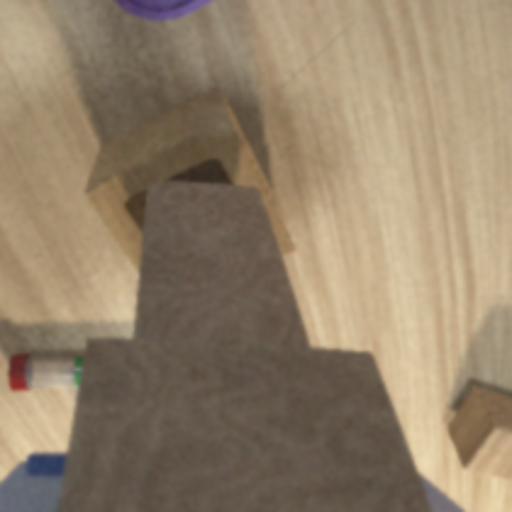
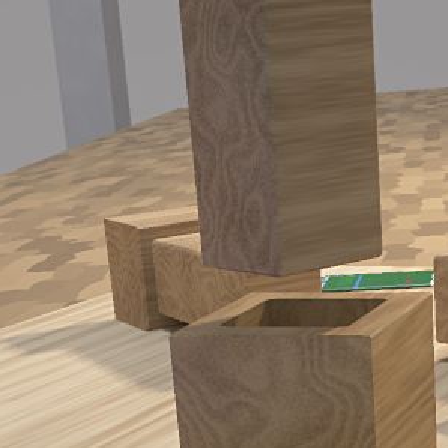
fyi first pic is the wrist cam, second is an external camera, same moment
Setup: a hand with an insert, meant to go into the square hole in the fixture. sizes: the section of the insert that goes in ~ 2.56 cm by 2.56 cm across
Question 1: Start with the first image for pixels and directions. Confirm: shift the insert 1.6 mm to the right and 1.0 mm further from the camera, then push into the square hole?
Not yet. That move goes the wrong way. Roll the insert 31 degrees anticlockwise, as seen from its tail end. Move the insert 1.6 mm to the left and 1.0 mm further from the camera. Then guide it straight in.

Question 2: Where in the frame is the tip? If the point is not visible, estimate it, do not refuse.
[200, 232]

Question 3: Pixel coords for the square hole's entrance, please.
[193, 220]

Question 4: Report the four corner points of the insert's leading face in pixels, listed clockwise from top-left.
[150, 182], [258, 188], [246, 279], [147, 274]

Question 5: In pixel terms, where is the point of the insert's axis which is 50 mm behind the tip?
[211, 351]

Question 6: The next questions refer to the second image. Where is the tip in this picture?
[292, 261]

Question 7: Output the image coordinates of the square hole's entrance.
[305, 312]

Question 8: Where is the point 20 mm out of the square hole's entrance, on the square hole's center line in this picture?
[298, 206]

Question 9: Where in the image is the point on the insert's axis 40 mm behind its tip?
[277, 37]

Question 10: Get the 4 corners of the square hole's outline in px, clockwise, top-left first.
[216, 326], [268, 298], [389, 298], [346, 327]

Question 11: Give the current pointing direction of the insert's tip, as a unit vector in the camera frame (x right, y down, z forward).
[0.08, 0.92, 0.38]

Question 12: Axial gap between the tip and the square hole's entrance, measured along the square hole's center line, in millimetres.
9.8 mm

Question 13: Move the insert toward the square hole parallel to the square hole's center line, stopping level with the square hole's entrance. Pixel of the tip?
[295, 312]

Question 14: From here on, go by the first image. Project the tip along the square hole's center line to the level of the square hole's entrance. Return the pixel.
[199, 216]
